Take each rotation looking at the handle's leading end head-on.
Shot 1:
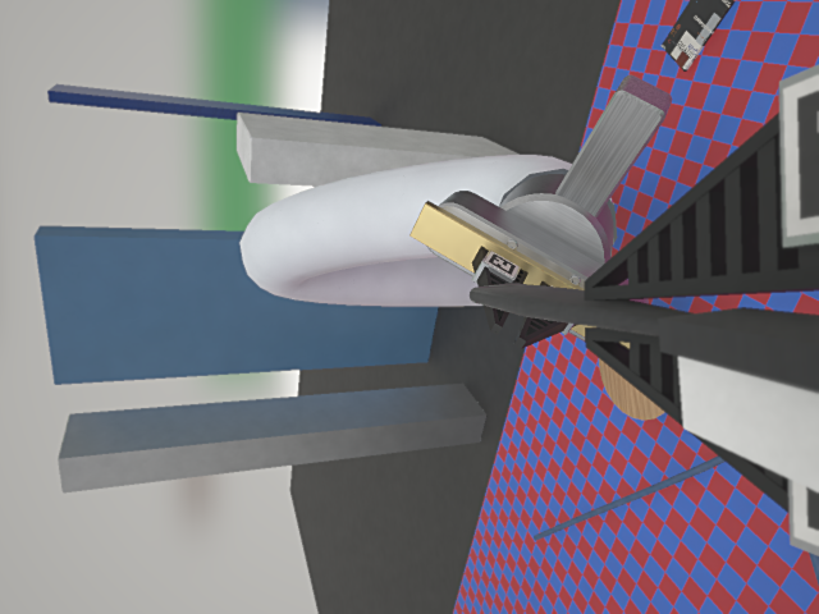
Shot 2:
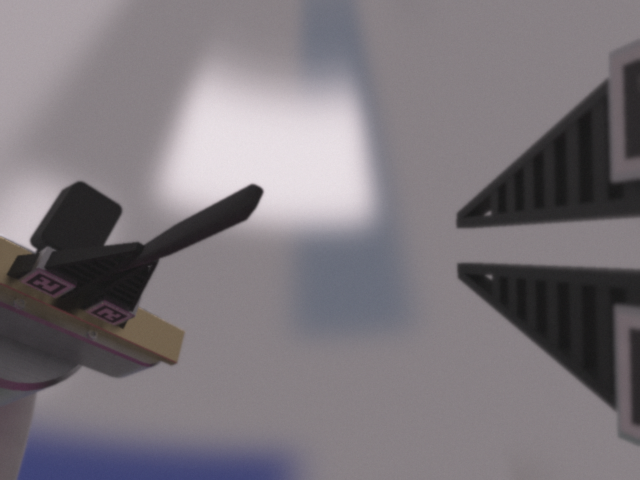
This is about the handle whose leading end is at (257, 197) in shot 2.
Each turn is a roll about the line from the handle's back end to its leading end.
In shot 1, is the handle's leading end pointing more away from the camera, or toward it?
away
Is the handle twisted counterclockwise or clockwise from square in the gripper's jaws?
clockwise
